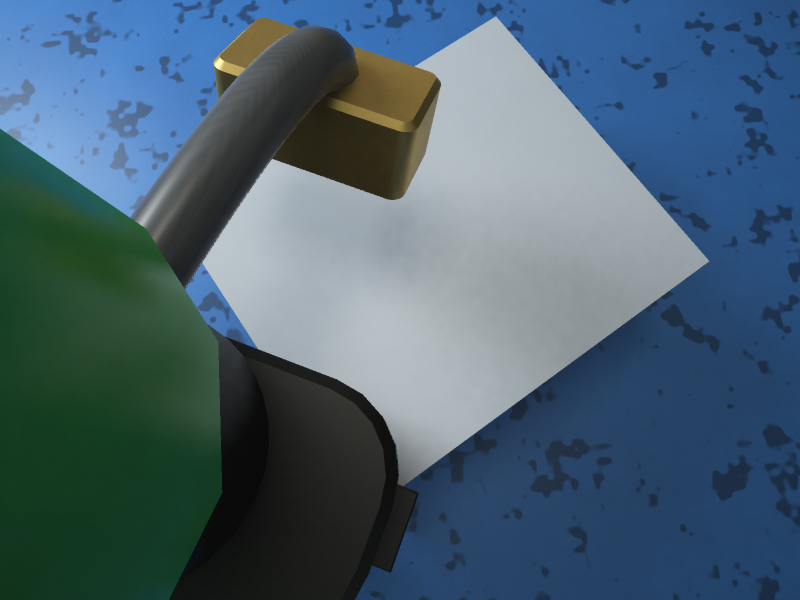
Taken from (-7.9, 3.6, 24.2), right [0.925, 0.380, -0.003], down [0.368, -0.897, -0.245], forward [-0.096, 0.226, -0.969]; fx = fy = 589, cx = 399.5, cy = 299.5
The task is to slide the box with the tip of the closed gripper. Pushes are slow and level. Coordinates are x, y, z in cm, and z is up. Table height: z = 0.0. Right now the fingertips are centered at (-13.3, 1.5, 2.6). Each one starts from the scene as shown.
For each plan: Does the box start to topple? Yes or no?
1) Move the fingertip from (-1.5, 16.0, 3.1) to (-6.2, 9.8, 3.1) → No
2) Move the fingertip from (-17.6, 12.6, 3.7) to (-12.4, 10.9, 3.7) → No
